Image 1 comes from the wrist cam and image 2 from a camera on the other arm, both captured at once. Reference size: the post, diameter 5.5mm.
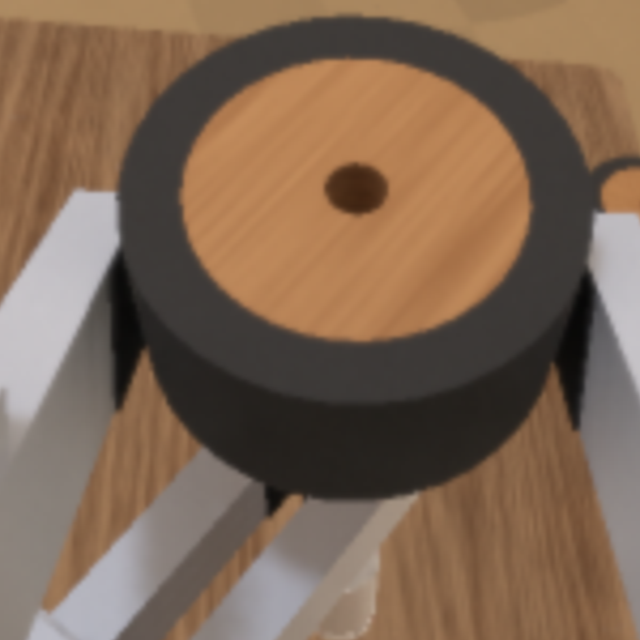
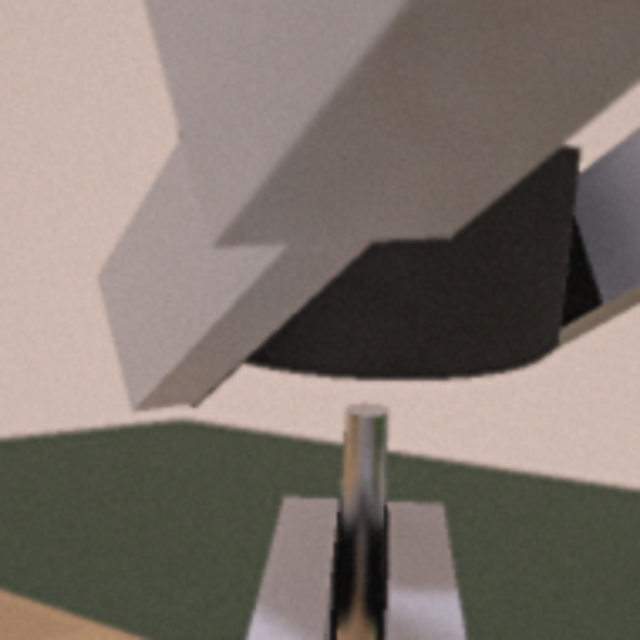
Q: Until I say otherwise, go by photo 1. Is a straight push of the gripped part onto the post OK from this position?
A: Yes. It's lined up and straight, so slide it straight on.
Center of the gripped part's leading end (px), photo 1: (351, 310)
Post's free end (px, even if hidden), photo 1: (349, 352)
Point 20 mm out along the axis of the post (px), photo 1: (353, 255)
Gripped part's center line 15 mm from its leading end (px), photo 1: (354, 231)
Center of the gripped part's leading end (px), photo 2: (370, 335)
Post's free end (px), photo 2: (367, 409)
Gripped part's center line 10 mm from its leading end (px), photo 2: (374, 249)
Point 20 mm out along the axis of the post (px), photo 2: (374, 242)
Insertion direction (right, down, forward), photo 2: [-0.04, 0.93, 0.37]
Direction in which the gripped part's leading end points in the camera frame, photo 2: [-0.04, 0.93, 0.37]
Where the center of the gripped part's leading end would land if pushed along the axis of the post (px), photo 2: (367, 409)
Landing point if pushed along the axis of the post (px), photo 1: (349, 352)
